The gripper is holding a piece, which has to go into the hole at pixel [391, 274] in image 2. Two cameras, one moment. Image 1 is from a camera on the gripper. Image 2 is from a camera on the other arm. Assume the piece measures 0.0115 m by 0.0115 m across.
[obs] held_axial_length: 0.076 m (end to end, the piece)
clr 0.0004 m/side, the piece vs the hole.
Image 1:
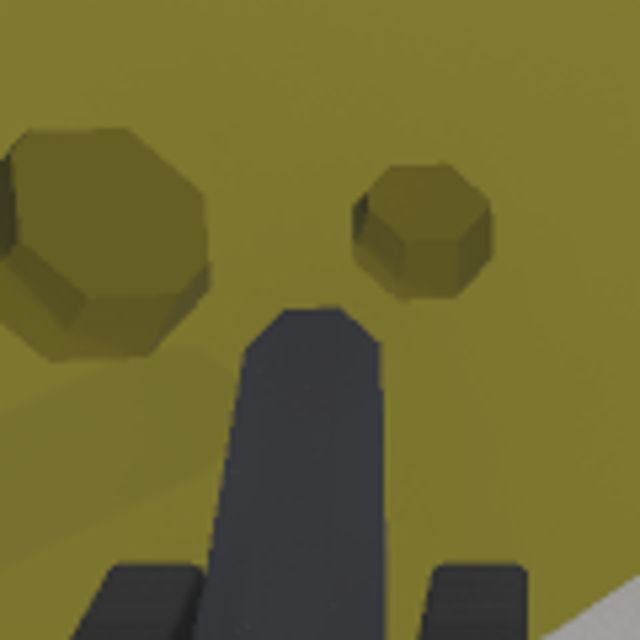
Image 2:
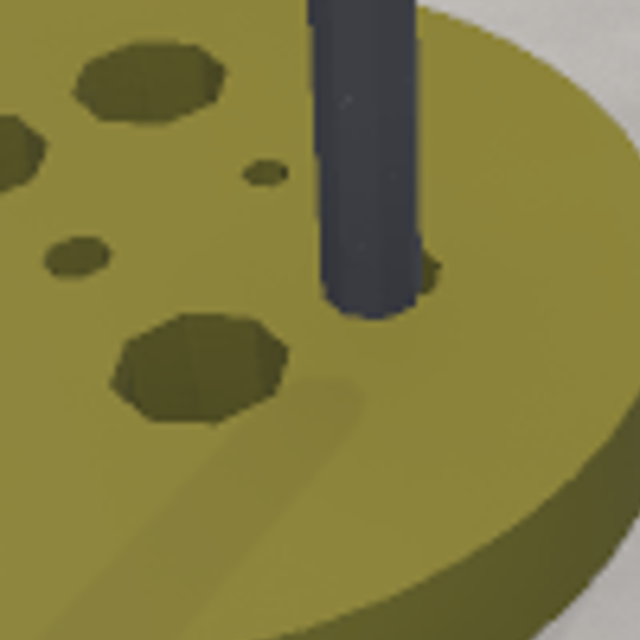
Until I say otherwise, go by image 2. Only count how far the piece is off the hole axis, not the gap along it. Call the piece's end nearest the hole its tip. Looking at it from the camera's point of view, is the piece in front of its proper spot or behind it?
front
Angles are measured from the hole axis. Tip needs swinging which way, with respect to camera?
Away from the camera.
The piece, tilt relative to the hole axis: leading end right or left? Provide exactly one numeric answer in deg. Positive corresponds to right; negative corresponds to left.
-3
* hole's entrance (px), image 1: x=422, y=232
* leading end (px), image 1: x=314, y=372
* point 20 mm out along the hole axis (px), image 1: x=414, y=298
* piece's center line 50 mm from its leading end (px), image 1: x=295, y=629
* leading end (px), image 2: x=372, y=290
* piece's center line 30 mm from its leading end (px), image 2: x=365, y=82
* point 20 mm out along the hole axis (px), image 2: x=380, y=147
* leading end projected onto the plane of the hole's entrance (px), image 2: x=376, y=340
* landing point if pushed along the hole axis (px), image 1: x=321, y=343
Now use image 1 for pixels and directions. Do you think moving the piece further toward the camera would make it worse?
No
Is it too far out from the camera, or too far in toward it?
Too far out from the camera, 11.8 mm.
